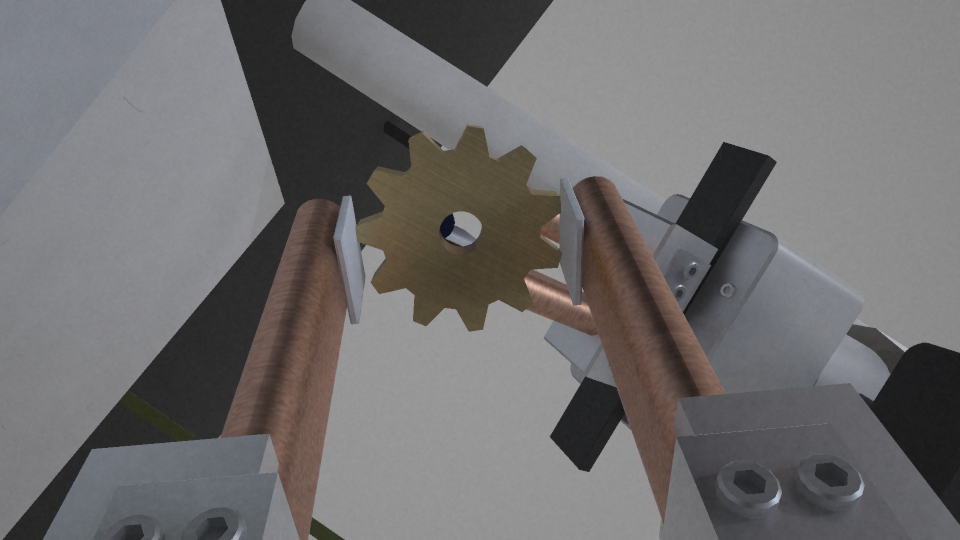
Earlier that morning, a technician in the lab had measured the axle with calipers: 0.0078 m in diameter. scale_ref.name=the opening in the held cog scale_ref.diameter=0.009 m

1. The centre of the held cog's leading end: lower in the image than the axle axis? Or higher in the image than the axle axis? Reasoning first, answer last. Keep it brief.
Leading end at (460, 226), axle at (436, 222)
Gap along the axis ≈ 1.4 mm
Pushed straight on, it lands at (460, 225)
Its miss has a component of 2.8 px down in the image
Scale that way ≈ 4.58 px/mm
Offset = 2.8 / 4.58 = 0.6 mm
Answer: Lower

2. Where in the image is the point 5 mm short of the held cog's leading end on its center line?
(460, 230)

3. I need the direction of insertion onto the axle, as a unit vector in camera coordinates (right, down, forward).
[-0.07, -0.21, 0.97]

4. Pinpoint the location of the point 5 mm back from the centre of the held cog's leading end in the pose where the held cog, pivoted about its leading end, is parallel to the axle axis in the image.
(461, 229)

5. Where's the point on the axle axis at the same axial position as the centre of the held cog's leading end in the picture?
(436, 223)
